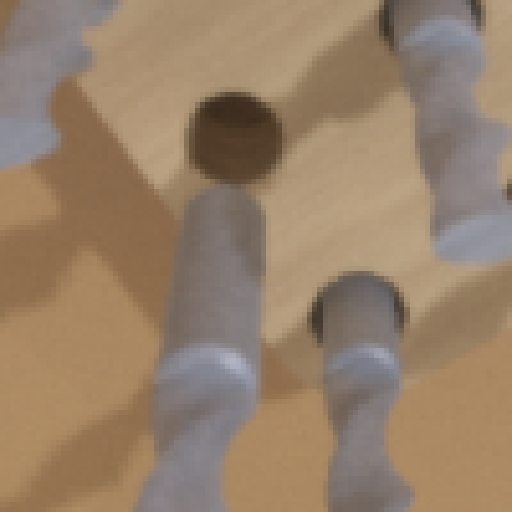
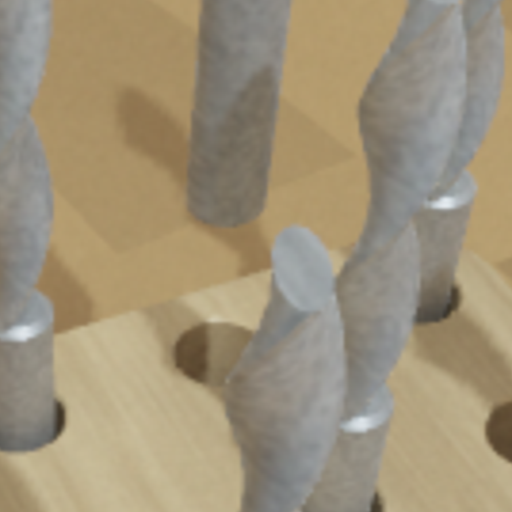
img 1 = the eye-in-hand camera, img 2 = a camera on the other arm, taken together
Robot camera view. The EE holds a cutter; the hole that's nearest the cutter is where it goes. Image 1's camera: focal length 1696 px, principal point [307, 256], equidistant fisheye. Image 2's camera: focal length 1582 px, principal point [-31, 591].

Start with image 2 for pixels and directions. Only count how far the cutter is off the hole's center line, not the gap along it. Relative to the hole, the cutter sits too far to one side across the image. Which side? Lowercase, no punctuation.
left
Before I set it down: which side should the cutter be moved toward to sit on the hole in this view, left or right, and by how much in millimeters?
Right, 1.4 millimeters
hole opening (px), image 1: [233, 140]
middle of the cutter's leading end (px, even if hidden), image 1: [224, 222]
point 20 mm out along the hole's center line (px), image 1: [226, 195]
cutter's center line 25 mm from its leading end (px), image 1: [214, 311]
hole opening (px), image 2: [220, 351]
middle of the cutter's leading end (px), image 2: [224, 207]
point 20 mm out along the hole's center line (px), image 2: [232, 239]
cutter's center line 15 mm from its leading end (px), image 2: [234, 107]
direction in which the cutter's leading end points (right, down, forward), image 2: [0.05, 0.61, 0.79]
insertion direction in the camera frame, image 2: [0.05, 0.61, 0.79]
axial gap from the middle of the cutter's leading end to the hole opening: 25.0 mm
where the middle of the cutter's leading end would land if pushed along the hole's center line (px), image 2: [210, 350]
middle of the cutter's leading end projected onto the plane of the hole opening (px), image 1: [233, 151]
